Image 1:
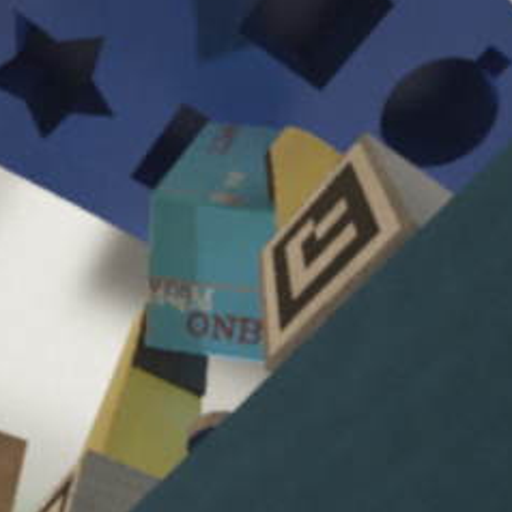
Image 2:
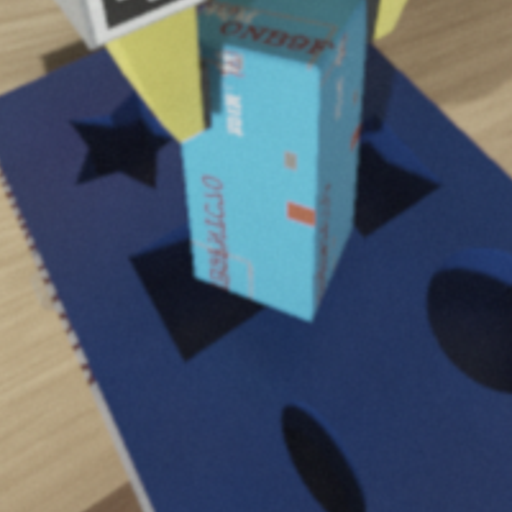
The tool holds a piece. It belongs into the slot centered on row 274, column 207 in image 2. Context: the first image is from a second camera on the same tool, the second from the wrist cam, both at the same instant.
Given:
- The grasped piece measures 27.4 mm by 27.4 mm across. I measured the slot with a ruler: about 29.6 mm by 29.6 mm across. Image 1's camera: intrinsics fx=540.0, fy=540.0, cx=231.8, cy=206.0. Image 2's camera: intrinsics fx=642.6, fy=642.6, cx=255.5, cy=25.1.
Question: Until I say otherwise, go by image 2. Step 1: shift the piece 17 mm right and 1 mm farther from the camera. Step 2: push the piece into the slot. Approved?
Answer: No. That move goes the wrong way. Tilt the piece's back end 2 degrees right and 16 degrees closer to the camera, pivoting on its tip. Twist it 32 degrees clockwise, as seen from its back end. Shift the piece 17 mm left and 1 mm farther from the camera. Then guide it straight in.
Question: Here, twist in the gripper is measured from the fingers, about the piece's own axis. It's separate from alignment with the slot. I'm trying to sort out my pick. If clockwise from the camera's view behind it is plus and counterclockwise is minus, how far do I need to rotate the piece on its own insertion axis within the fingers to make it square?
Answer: 31°
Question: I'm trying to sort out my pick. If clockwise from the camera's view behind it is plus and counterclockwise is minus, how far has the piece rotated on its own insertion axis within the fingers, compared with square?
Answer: -31°
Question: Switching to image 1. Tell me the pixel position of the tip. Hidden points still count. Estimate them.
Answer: [255, 176]
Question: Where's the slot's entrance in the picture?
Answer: [197, 167]
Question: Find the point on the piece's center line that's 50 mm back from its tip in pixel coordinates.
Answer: [239, 252]
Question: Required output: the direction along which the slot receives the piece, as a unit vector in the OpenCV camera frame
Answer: [-0.04, -0.55, 0.83]
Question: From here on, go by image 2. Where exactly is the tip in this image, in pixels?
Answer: [276, 252]
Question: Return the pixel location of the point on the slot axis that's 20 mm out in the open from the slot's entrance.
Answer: [204, 238]
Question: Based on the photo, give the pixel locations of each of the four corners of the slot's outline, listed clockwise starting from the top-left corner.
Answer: [127, 257], [226, 199], [290, 291], [184, 363]
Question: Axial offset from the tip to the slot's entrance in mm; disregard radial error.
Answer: 15 mm
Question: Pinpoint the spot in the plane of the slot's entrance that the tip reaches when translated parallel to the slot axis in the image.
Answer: [274, 278]
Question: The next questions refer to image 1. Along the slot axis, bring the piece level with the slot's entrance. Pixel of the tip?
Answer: [252, 151]
